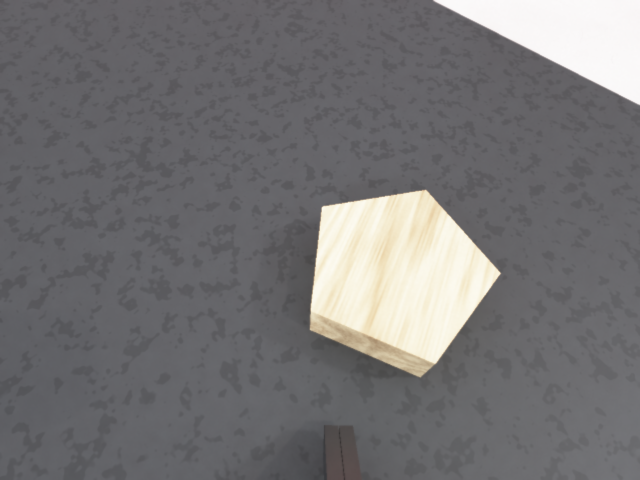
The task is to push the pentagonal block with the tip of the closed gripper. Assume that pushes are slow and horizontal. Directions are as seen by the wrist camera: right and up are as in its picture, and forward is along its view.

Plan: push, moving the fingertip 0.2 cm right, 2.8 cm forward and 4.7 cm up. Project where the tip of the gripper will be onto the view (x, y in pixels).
[339, 273]

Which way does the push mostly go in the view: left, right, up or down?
up

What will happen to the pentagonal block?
It slides, and turns clockwise by about 30° (seen from above).

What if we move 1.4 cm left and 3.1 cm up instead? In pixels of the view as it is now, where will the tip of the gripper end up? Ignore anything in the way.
[289, 333]

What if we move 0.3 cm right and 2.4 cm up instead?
[346, 357]

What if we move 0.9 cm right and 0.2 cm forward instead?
[368, 436]
